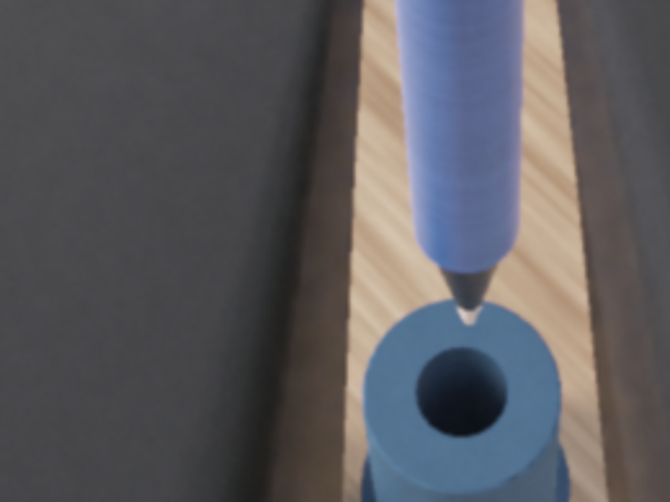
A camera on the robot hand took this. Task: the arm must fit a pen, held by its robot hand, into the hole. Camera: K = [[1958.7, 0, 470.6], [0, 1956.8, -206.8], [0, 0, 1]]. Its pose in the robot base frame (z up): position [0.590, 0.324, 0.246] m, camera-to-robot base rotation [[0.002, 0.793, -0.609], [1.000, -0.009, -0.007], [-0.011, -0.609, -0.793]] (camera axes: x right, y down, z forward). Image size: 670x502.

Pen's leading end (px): [469, 320]
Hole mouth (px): [461, 391]
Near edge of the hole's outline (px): [463, 437]
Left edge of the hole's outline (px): [415, 393]
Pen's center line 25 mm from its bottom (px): [466, 221]
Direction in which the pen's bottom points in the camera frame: [0.01, 0.61, 0.79]
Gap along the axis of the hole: 24.7 mm
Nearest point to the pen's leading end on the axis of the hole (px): [458, 309]
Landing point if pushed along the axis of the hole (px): [471, 401]

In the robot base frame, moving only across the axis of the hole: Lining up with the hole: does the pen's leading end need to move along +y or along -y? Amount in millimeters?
-y, 1.2 mm

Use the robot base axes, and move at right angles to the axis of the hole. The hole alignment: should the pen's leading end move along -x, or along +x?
-x

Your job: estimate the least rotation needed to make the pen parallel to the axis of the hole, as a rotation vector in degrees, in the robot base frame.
[0, 0, 0]

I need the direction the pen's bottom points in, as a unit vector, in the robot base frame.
[0.00, 0.00, -1.00]

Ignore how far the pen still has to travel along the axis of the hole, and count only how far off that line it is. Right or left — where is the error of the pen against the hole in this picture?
Right

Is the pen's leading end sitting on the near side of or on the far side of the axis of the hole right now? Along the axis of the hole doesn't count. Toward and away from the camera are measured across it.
Near side

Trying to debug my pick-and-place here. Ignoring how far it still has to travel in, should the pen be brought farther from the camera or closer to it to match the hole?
Farther
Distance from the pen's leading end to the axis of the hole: 1.7 mm
